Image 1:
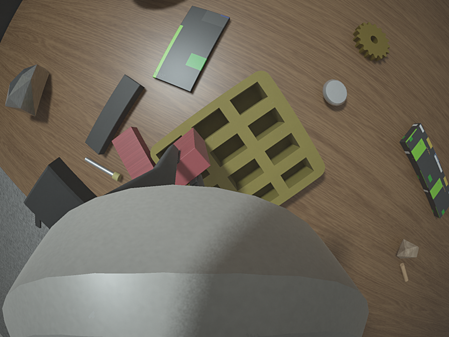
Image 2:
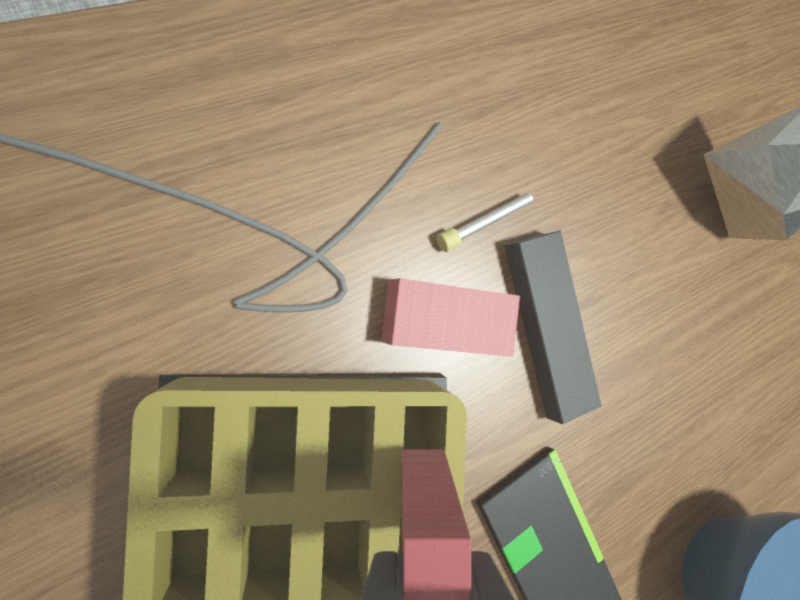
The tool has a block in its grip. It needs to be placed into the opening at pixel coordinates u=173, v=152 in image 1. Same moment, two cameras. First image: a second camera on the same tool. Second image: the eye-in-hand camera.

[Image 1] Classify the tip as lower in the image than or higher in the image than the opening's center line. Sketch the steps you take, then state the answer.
Tip at [185, 144], opening at [173, 152]
Gap along the axis ≈ 4.4 mm
Pushed straight in, it lands at [186, 143]
Its miss has a component of 8.2 px up in the image
Scale that way ≈ 1.03 px/mm
Offset = 8.2 / 1.03 = 8.0 mm
Answer: Higher

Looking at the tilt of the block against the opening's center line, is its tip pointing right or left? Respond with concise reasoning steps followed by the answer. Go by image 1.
Tip at [185, 144]
50 mm back along its center line: [185, 163]
If it were straight, that would be at [175, 152]
The difference has a component of 9.0 px right
At about 1.35 px/mm, that's 9.0 / 1.35 = 6.7 mm
Its back end leans asin(6.7 / 50) = 8° that way, so its tip points left
Answer: Left

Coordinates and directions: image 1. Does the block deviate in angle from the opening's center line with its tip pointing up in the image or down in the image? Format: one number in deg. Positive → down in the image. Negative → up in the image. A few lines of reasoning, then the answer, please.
Tip at [185, 144]
50 mm back along its center line: [185, 163]
If it were straight, that would be at [175, 152]
The difference has a component of 10.9 px down in the image
At about 1.36 px/mm, that's 10.9 / 1.36 = 8.0 mm
Its back end leans asin(8.0 / 50) = 9° that way, so its tip points up in the image
Answer: -9

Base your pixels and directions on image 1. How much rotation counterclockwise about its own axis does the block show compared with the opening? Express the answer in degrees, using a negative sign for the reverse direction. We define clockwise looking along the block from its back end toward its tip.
3

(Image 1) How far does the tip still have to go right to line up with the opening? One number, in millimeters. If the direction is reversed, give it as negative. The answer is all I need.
-13.1

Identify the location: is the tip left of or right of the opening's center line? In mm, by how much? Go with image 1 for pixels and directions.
Right, 13.1 mm

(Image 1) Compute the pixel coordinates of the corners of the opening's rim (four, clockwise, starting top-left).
[155, 154], [181, 134], [192, 149], [166, 168]

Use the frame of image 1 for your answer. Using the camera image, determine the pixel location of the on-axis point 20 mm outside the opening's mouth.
[168, 155]

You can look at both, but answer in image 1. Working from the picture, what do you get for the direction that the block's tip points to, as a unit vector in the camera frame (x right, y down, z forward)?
[-0.15, -0.37, 0.92]

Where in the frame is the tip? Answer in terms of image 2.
[423, 489]

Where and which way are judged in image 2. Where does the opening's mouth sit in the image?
[424, 446]

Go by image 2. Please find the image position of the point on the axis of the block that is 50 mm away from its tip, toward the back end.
[432, 565]

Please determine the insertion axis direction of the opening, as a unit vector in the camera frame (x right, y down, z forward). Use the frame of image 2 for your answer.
[-0.21, 0.01, 0.98]

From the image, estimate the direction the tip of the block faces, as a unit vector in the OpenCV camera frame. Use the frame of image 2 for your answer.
[0.00, 0.00, 1.00]

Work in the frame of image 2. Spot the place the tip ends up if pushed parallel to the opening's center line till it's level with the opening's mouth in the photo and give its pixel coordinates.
[420, 484]
